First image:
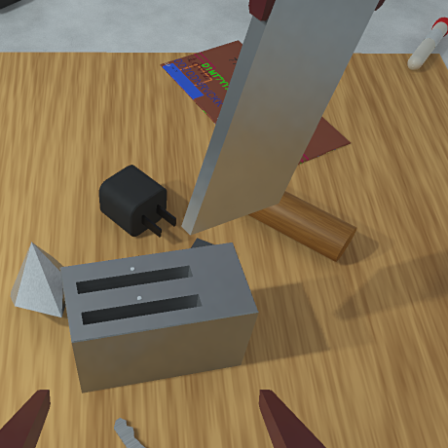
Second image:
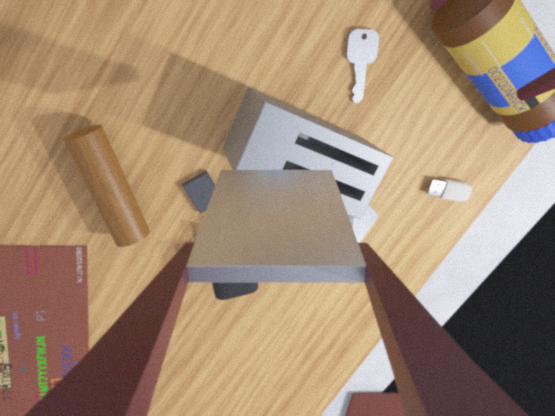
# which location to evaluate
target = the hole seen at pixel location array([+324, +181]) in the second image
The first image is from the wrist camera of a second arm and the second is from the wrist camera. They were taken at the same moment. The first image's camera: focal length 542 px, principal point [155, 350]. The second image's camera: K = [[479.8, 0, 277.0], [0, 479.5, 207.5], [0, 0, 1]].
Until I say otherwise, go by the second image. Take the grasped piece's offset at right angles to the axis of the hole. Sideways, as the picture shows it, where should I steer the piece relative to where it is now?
Further right
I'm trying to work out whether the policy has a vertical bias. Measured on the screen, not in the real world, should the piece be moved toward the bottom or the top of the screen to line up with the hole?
Bottom
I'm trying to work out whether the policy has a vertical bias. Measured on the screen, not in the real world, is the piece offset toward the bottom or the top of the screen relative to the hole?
Top
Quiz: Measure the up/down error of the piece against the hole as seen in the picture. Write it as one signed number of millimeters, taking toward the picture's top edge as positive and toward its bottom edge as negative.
+19.1 mm
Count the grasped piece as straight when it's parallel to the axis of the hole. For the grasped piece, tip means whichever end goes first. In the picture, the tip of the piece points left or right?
right
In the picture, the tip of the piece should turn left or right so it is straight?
left
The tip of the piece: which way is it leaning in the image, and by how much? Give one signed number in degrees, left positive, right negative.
-13°
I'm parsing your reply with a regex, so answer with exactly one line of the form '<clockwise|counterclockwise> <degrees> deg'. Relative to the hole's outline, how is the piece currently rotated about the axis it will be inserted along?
counterclockwise 25 deg
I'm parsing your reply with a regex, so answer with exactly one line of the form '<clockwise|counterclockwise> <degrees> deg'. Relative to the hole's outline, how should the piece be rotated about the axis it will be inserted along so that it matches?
clockwise 25 deg
